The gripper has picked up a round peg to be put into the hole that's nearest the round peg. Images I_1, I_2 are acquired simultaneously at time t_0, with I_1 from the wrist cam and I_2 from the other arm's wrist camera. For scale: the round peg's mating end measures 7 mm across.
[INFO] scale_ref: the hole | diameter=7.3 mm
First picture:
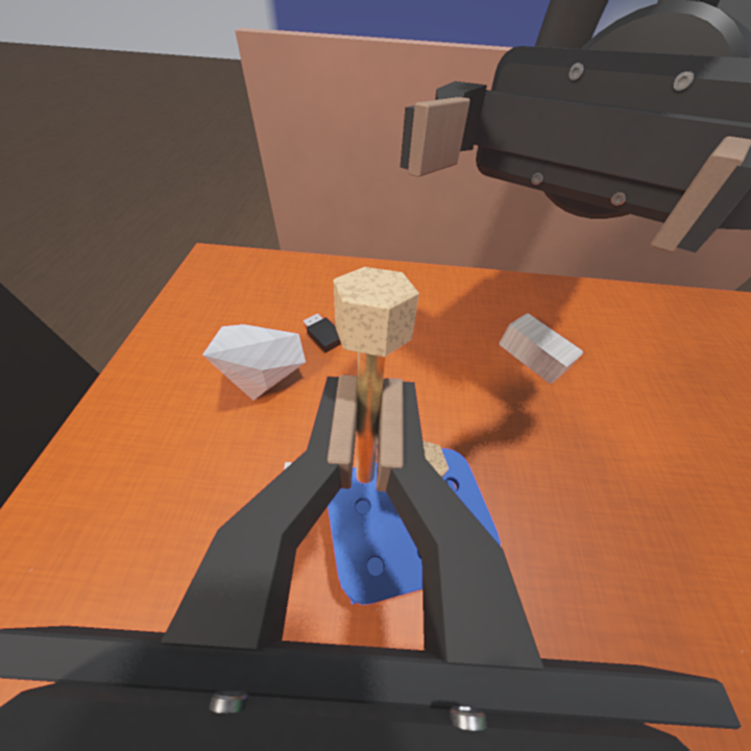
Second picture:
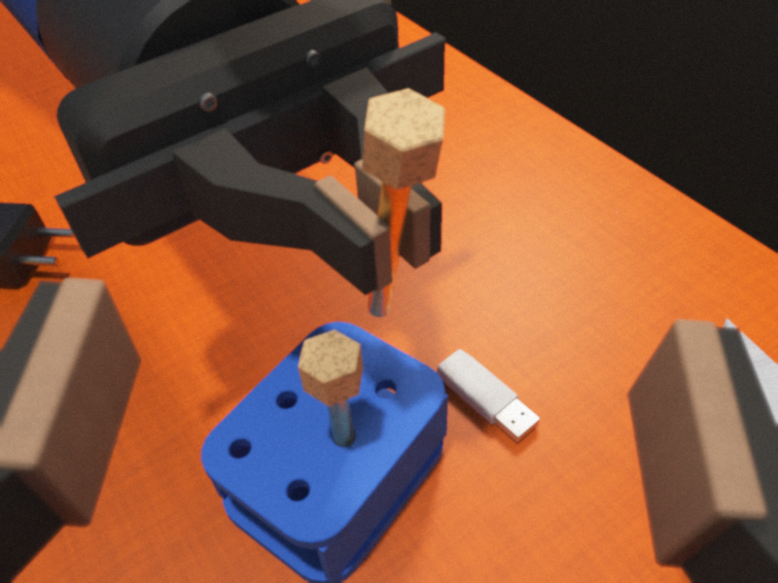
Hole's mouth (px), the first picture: (363, 505)
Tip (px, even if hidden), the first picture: (365, 475)
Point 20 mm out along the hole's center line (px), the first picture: (364, 493)
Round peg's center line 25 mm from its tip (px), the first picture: (367, 434)
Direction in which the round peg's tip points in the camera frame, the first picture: [-0.04, 0.74, 0.67]
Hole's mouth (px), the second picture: (385, 388)
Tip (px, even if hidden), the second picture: (378, 308)
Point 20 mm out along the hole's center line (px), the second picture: (382, 353)
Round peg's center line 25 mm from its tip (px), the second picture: (385, 260)
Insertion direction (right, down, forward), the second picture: [0.04, 0.67, 0.74]
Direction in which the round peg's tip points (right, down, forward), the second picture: [-0.09, 0.54, 0.84]
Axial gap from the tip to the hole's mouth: 42.3 mm
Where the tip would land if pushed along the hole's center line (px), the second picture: (385, 388)
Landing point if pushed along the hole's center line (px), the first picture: (363, 505)
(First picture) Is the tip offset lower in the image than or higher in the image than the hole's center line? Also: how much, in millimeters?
0.1 mm higher
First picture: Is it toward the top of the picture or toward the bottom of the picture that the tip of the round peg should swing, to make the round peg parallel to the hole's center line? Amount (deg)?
12° up
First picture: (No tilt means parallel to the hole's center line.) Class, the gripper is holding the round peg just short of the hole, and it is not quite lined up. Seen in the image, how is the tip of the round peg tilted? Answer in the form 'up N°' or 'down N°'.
down 12°
